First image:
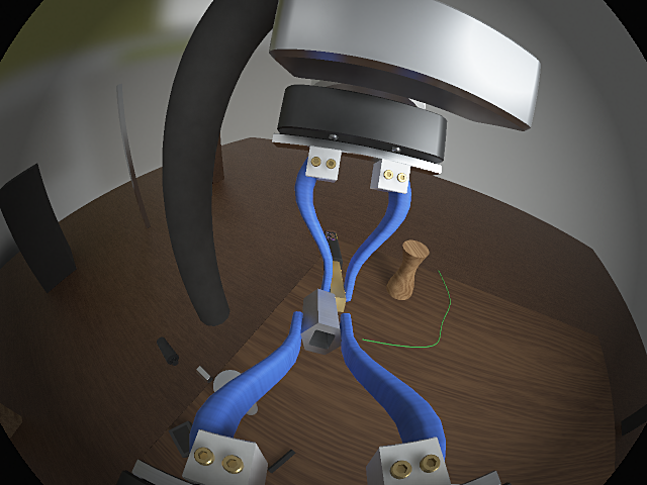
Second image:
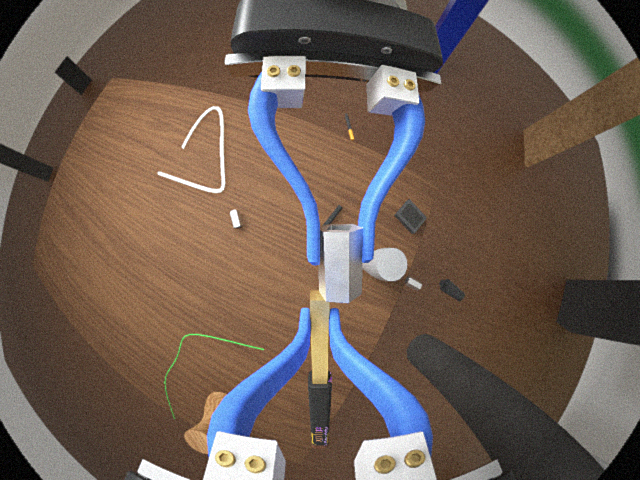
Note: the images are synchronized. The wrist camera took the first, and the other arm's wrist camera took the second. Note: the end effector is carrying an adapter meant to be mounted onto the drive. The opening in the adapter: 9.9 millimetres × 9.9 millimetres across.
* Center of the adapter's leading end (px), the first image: [320, 303]
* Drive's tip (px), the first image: [337, 304]
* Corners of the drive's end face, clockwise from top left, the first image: [330, 296], [346, 298], [343, 312], [327, 310]
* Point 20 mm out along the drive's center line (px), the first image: [338, 324]
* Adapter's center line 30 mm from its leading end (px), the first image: [321, 336]
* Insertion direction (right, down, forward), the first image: [0.00, -0.26, 0.96]
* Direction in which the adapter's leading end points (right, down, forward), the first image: [-0.03, -0.30, 0.95]
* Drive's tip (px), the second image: [319, 295]
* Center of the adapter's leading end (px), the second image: [340, 293]
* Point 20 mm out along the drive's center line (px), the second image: [319, 256]
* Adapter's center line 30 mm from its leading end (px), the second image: [339, 232]
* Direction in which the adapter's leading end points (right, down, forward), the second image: [0.04, 0.97, 0.25]
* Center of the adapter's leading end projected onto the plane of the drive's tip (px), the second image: [340, 294]
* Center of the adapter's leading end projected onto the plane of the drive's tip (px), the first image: [320, 303]
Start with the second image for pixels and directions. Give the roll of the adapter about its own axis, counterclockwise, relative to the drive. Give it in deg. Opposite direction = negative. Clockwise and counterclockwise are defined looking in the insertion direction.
-13
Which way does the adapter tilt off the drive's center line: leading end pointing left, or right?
Right
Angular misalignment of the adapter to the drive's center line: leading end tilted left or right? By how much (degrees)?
Right, 2°
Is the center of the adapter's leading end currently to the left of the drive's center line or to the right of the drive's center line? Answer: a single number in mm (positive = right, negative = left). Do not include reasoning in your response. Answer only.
9.7
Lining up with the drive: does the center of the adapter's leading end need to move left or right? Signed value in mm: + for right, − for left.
-9.7
